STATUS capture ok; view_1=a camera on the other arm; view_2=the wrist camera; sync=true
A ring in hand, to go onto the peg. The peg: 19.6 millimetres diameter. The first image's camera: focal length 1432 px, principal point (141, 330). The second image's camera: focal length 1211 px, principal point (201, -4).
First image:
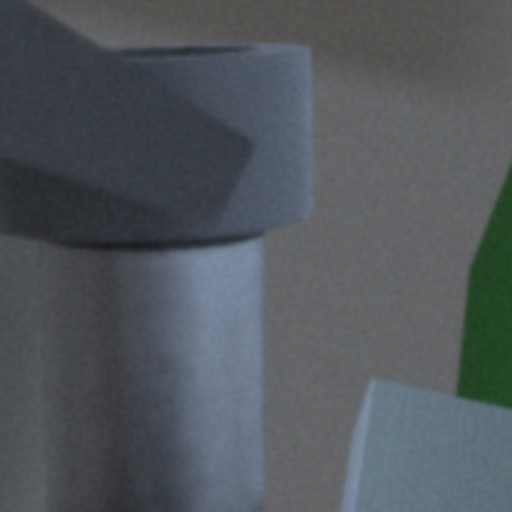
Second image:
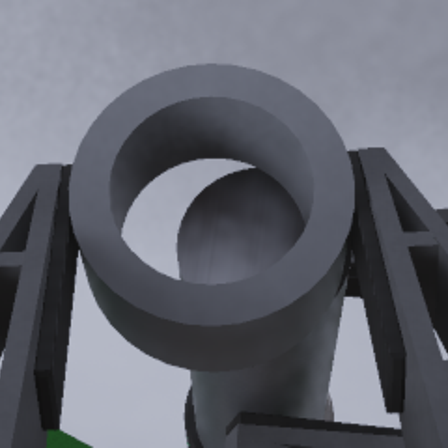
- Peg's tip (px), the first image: (150, 231)
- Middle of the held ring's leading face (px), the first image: (148, 215)
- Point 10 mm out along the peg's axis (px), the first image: (149, 115)
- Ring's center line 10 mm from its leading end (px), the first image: (144, 104)
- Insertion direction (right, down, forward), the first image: [0.02, 0.97, 0.23]
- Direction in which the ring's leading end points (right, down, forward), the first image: [0.04, 0.97, 0.23]
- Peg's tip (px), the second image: (263, 245)
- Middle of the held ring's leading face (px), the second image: (214, 242)
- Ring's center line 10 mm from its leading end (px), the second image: (212, 204)
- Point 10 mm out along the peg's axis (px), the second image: (264, 205)
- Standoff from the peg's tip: 0.5 mm
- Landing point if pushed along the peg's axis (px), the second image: (214, 244)
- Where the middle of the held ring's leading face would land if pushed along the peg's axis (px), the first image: (148, 221)
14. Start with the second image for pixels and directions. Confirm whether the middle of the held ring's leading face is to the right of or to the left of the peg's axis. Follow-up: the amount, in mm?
Left, 5.6 mm
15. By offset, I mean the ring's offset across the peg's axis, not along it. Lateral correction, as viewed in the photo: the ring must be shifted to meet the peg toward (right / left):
Right
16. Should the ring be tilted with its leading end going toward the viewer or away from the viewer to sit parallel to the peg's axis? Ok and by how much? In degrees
Toward, 1 degree
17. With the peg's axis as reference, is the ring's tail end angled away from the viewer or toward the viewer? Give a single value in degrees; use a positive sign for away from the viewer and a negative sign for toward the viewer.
-1
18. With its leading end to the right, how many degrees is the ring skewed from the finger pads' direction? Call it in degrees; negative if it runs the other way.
0
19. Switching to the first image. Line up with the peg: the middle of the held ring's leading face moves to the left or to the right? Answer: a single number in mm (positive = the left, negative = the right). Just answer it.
-0.2
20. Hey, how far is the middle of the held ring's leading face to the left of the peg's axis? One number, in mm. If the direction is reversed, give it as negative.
0.2
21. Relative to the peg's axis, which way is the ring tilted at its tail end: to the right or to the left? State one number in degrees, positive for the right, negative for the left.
-1
